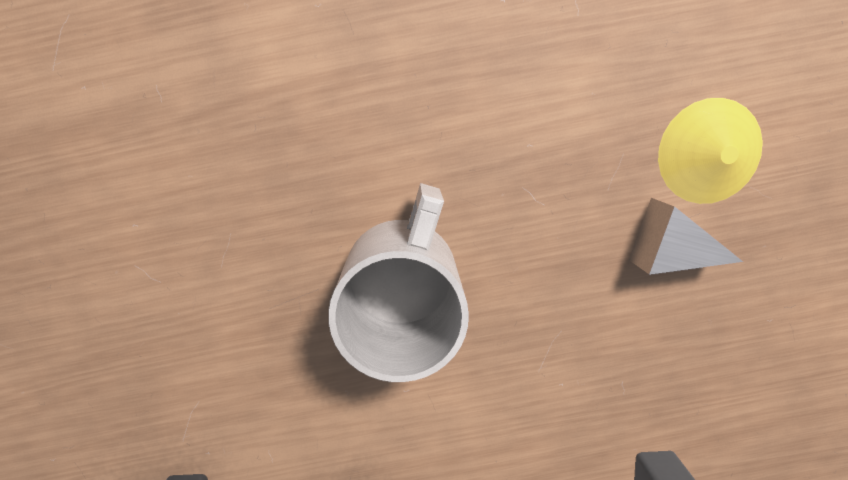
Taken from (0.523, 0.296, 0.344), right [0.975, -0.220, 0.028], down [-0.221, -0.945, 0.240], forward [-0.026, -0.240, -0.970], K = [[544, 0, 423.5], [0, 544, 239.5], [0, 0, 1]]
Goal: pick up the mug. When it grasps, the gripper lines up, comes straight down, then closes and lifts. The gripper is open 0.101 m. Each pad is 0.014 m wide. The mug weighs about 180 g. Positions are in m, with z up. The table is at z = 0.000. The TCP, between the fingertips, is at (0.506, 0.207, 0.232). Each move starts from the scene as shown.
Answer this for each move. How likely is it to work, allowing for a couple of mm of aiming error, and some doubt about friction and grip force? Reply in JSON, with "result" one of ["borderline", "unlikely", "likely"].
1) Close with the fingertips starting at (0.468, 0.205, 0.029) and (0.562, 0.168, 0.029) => {"result": "unlikely"}
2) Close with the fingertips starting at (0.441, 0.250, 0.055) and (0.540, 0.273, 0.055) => {"result": "unlikely"}
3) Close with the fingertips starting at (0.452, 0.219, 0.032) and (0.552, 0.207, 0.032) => {"result": "likely"}
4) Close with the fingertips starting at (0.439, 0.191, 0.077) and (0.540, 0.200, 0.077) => {"result": "borderline"}
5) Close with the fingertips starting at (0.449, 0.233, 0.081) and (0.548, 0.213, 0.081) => {"result": "unlikely"}
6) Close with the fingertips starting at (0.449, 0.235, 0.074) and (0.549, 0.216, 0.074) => {"result": "unlikely"}
